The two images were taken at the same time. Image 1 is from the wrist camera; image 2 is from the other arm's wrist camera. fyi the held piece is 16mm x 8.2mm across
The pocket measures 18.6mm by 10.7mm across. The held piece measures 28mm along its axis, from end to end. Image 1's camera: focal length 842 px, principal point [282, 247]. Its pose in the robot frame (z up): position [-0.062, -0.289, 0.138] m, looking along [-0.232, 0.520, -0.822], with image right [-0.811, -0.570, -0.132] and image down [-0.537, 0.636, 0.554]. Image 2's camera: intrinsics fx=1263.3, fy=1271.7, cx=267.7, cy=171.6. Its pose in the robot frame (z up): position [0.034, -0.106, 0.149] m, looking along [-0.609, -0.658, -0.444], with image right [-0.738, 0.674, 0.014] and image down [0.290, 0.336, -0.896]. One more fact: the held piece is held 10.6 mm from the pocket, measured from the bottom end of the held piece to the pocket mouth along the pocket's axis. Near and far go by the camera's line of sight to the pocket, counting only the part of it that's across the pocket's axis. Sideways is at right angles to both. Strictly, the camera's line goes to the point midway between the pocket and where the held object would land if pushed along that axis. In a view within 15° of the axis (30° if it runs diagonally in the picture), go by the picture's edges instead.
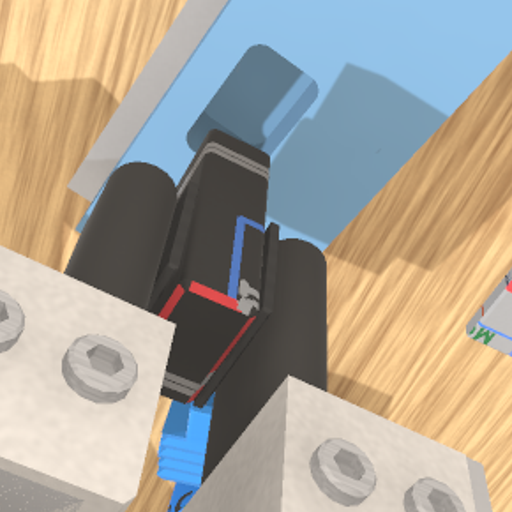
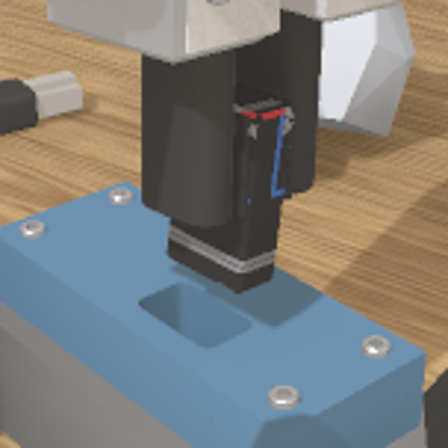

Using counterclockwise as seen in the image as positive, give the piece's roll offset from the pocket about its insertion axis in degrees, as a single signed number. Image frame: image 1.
6
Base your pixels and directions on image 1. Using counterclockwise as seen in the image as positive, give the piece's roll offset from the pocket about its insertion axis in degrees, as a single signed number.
6
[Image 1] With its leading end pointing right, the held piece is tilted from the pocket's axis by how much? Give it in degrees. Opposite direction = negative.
-7
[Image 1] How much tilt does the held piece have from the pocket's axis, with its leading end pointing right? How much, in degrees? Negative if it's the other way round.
-7
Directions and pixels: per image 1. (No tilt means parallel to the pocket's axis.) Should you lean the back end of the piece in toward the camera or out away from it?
toward
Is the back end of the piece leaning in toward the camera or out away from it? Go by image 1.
away
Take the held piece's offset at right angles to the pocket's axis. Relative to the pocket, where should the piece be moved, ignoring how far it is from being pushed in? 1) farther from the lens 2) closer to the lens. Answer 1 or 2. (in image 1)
2
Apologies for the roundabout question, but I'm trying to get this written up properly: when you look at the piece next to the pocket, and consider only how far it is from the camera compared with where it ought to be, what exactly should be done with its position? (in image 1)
Move it closer to the camera
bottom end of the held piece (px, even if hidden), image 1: [213, 186]
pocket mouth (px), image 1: [250, 115]
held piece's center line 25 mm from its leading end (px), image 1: [189, 326]
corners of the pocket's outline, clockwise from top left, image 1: [256, 37], [325, 87], [245, 186], [180, 142]
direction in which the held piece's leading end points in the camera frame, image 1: [0.03, -0.62, 0.78]
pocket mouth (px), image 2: [194, 313]
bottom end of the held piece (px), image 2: [218, 270]
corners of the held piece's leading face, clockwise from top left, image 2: [170, 258], [200, 247], [268, 282], [238, 294]
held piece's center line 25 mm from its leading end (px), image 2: [235, 117]
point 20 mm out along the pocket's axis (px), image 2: [193, 203]
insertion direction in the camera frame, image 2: [-0.01, 0.90, 0.44]
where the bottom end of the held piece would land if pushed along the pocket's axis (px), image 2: [218, 328]
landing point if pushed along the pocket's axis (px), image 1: [229, 147]
